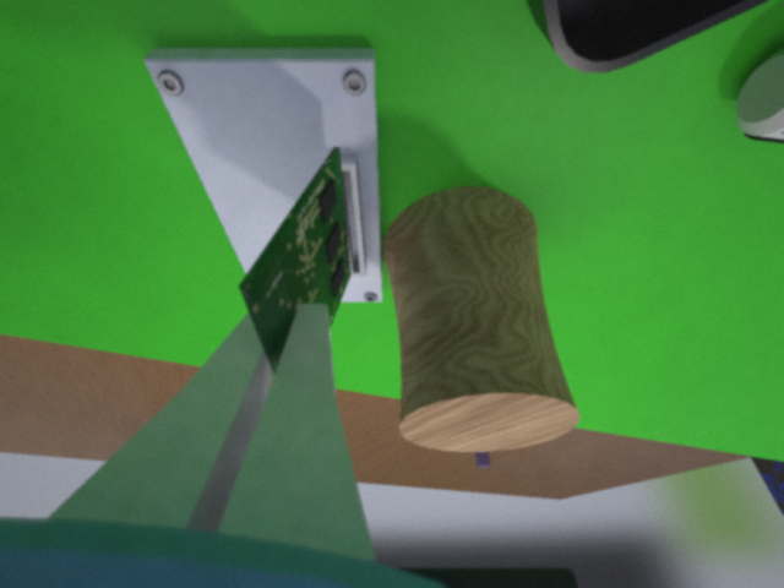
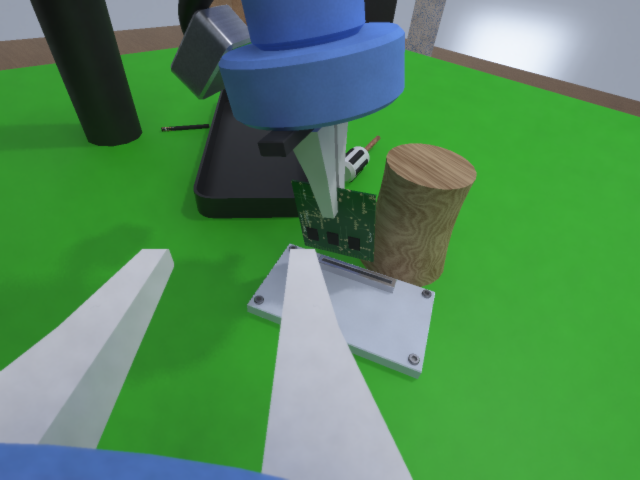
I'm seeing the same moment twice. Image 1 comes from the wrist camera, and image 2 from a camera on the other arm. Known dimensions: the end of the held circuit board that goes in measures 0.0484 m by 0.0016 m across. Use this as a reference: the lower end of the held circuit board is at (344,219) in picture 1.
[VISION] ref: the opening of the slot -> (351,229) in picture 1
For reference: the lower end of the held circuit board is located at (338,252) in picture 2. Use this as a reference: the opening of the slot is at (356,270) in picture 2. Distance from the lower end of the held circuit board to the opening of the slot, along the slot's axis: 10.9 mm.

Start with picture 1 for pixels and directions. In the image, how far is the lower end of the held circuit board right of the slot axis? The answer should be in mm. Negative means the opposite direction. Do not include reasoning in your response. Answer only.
-2.9

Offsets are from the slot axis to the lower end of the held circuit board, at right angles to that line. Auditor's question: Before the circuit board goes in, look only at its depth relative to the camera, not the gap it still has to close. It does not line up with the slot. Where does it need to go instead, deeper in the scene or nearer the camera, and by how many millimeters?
Deeper in the scene, 14.0 mm

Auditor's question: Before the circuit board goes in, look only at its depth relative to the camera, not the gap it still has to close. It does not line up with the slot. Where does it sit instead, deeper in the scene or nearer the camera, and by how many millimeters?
Nearer the camera, 14.0 mm

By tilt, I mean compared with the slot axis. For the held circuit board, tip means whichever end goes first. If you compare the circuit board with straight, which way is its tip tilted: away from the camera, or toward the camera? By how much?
Away from the camera, 5 degrees

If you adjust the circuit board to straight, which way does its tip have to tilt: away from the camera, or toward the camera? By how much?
Toward the camera, 5 degrees

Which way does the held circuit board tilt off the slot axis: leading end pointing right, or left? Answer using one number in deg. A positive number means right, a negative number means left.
12

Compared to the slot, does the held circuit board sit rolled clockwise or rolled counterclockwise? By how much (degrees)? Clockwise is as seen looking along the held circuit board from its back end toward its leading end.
0 degrees
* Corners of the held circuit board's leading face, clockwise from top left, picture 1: (334,147), (340,148), (351,273), (347,272)
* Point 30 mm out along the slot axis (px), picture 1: (345,292)
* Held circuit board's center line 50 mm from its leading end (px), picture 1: (286,338)
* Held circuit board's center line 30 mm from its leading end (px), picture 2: (335,222)
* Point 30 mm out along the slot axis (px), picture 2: (363,237)
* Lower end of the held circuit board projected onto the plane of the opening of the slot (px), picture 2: (336,264)
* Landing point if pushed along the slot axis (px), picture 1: (346,198)

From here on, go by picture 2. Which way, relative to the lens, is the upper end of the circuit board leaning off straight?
Toward the lens

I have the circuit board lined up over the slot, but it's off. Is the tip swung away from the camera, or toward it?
Away from the camera.
